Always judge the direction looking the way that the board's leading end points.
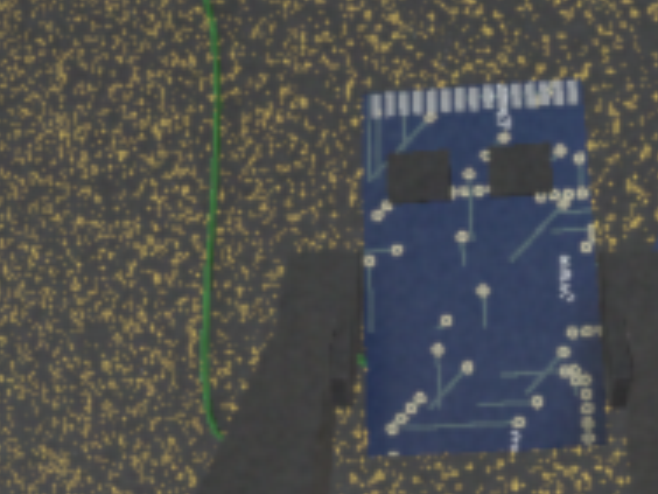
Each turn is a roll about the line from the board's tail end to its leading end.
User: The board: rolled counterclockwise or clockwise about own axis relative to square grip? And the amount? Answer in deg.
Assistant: counterclockwise, 4.4°
